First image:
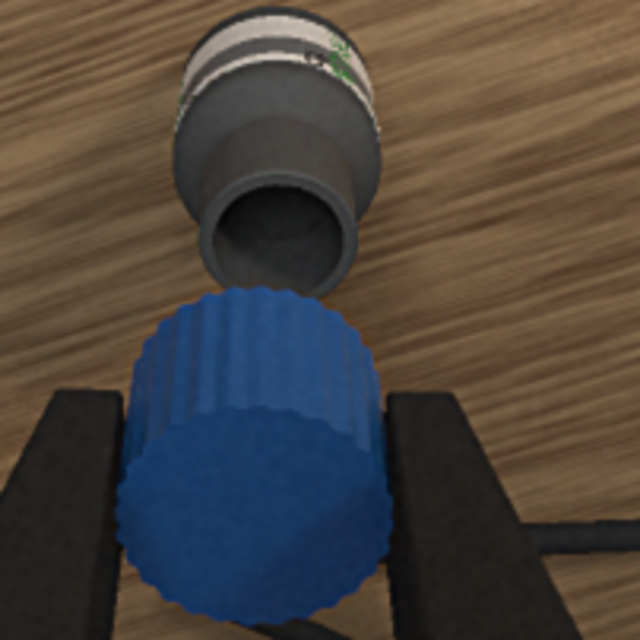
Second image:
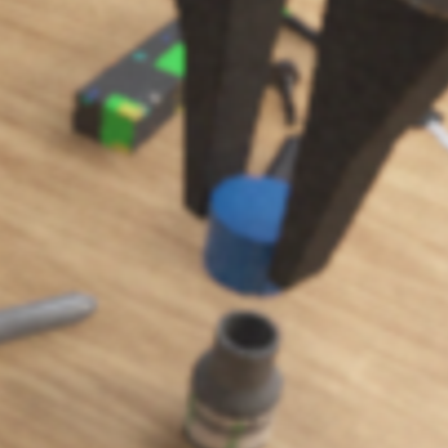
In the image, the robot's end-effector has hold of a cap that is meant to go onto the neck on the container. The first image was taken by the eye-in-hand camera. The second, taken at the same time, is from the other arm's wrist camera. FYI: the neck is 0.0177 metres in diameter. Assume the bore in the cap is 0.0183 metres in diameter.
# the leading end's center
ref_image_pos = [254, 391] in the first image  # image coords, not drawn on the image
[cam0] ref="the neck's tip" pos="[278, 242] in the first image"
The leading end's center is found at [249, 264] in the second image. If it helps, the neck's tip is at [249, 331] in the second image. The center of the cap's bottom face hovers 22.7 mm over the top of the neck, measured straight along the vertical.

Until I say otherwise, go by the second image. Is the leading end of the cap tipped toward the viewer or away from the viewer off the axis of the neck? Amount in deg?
0.0°
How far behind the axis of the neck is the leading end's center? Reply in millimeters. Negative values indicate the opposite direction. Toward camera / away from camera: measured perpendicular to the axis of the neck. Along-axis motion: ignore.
-1
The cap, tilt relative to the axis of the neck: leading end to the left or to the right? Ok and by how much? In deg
0.0°
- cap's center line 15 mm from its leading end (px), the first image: [254, 496]
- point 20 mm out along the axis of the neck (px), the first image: [280, 348]
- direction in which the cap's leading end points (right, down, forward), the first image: [0.02, -0.42, 0.91]
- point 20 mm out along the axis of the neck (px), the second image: [263, 274]
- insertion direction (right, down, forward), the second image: [-0.12, 0.74, 0.66]
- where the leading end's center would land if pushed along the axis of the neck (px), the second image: [234, 330]
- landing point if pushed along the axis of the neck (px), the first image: [255, 266]
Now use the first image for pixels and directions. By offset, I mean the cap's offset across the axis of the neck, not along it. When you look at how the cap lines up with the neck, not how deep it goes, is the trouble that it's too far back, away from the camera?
Yes
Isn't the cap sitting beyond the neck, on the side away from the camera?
Yes
